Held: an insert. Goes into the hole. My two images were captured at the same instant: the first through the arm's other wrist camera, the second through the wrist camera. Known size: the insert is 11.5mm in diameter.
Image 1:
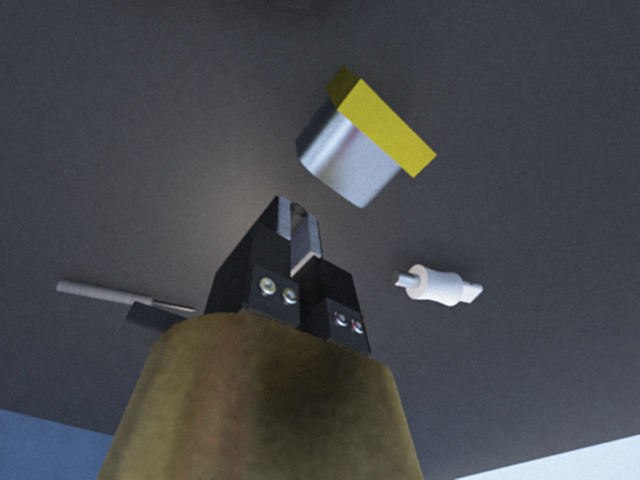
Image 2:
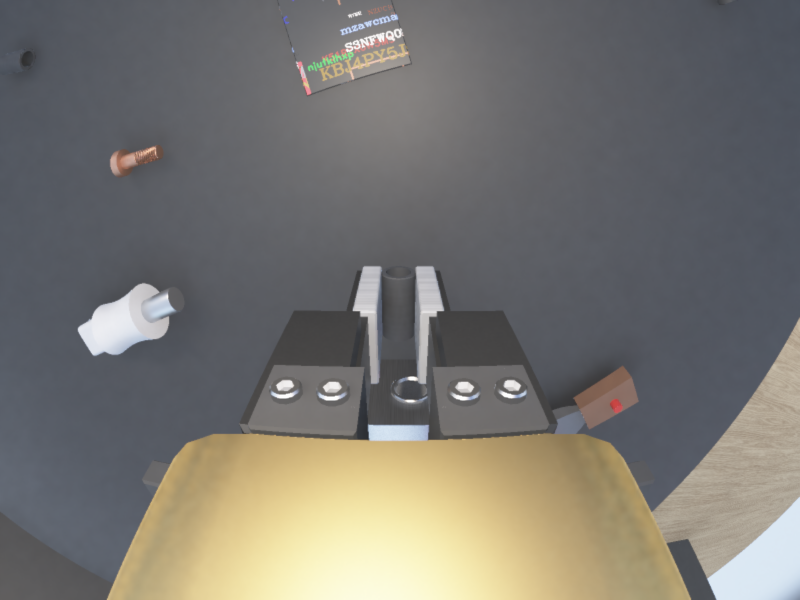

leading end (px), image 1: [299, 210]
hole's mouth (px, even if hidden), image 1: [322, 169]
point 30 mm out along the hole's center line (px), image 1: [286, 212]
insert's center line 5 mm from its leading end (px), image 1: [294, 216]
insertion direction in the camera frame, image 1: [0.63, -0.65, -0.43]
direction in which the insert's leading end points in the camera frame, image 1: [0.63, -0.65, -0.43]
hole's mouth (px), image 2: [411, 387]
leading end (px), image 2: [398, 332]
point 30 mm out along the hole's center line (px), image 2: [413, 320]
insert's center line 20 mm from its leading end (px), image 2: [398, 280]
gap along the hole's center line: 24.9 mm
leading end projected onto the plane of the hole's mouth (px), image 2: [398, 387]
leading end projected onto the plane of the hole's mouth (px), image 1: [329, 174]
